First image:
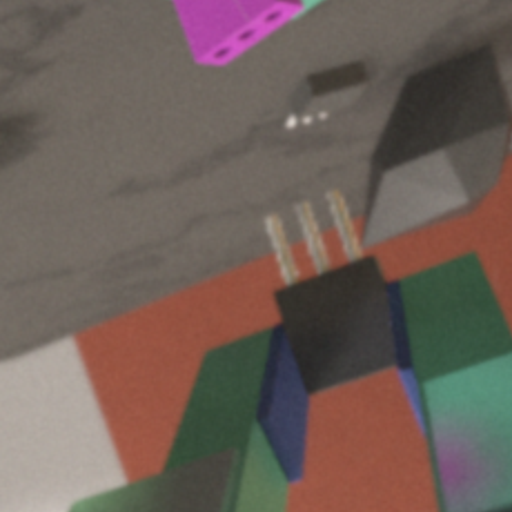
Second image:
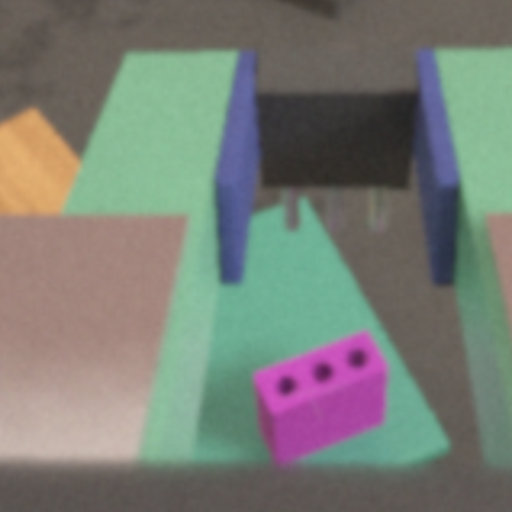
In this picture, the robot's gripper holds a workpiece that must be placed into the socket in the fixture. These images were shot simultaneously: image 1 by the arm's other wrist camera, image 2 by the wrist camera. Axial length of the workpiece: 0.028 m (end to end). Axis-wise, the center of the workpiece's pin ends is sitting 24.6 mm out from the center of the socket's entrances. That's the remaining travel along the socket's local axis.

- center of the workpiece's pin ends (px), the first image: (301, 205)
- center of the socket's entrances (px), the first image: (249, 35)
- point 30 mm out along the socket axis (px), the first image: (320, 232)
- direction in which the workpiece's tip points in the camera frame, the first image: [-0.32, -0.95, 0.03]
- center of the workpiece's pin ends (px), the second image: (334, 224)
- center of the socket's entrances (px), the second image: (320, 371)
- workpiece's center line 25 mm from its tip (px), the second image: (335, 86)
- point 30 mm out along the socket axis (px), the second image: (318, 230)
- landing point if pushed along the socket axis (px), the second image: (335, 338)
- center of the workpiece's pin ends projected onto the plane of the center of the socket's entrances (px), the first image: (246, 50)
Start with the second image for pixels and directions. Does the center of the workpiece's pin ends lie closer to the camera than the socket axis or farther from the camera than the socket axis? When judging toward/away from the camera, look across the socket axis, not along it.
farther
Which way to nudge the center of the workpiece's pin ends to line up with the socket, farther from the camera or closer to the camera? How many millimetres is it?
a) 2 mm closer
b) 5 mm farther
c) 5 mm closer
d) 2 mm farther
c
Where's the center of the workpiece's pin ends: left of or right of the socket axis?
right
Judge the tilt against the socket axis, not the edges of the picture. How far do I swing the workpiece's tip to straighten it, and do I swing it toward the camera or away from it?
4.0°, toward the camera
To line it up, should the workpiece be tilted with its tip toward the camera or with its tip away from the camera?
Tilt it 4.0° with its tip toward the camera.
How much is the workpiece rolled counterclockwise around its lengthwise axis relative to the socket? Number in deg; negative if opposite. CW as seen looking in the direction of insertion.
-25.0
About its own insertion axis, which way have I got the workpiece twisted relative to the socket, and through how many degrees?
Clockwise, through 25.0 degrees.
